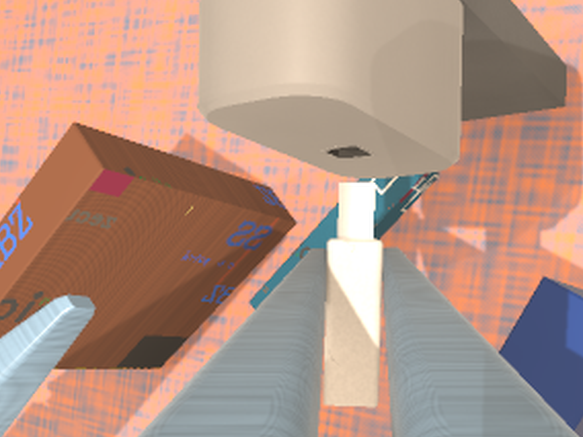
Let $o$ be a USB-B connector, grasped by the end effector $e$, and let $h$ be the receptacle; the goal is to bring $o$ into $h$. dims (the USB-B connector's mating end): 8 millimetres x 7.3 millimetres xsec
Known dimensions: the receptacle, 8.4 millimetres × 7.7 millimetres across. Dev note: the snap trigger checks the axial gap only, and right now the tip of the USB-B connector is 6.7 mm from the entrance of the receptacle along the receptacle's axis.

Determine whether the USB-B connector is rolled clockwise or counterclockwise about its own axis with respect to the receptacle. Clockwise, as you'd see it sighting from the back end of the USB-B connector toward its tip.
Clockwise
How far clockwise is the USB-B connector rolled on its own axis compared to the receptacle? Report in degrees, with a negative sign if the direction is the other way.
28.2
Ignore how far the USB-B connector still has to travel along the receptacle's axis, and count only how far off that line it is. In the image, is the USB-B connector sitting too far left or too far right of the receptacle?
Right
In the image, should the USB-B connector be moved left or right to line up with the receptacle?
Left
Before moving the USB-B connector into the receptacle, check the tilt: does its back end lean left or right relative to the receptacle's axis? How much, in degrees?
Left, 0.5°
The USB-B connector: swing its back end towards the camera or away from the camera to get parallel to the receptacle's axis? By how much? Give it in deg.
Towards, 2.6°
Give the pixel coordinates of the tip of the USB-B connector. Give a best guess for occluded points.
(356, 184)
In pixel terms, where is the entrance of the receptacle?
(348, 152)
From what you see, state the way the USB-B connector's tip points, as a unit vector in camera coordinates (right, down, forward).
[0.03, -1.00, -0.05]
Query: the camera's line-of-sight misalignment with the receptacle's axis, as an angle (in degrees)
76.0°
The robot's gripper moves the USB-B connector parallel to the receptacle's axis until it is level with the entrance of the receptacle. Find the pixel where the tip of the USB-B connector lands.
(357, 152)
